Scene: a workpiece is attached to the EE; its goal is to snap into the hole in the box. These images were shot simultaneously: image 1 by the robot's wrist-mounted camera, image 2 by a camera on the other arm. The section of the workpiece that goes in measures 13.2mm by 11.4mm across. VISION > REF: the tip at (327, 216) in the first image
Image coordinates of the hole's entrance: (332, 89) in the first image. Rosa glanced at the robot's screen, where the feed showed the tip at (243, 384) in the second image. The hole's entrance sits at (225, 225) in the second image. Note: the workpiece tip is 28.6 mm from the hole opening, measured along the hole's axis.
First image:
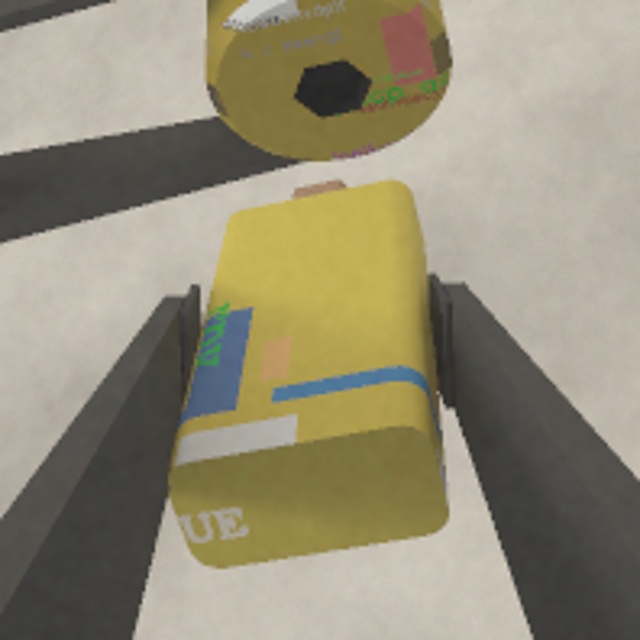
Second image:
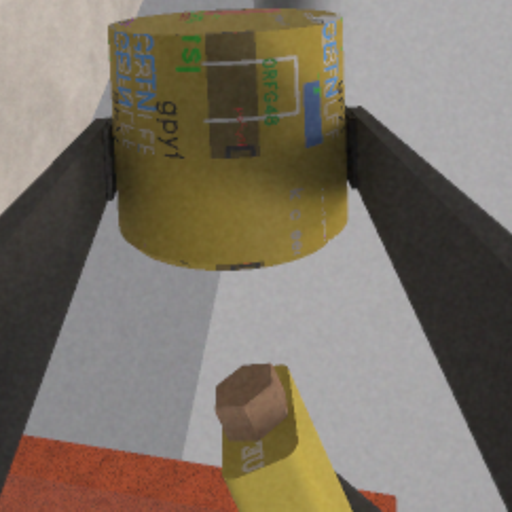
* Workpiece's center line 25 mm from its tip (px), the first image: (320, 311)
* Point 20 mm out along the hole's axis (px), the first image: (341, 178)
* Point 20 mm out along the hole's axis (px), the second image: (230, 332)
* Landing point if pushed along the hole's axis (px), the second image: (236, 229)
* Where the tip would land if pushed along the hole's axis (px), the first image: (316, 84)

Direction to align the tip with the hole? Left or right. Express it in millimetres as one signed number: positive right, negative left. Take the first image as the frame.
+2.6

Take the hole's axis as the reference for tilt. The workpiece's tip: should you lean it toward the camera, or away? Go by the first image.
toward

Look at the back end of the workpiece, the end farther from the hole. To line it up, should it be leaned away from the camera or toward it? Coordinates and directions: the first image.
Away

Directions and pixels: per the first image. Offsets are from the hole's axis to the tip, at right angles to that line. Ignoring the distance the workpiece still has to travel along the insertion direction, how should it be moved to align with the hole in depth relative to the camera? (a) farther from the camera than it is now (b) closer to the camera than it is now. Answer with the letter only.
a

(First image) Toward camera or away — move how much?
1.5 mm away from the camera.

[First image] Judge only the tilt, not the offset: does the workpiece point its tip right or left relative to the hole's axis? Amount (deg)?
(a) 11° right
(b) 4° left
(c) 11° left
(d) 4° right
d

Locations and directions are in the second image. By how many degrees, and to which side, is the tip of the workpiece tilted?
21° to the left

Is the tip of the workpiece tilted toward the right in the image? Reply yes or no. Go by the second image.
no

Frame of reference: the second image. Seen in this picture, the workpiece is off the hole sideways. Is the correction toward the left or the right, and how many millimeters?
Toward the left, 1.9 mm

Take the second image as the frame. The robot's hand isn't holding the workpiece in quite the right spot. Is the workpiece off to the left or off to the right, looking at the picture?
It's off to the right.
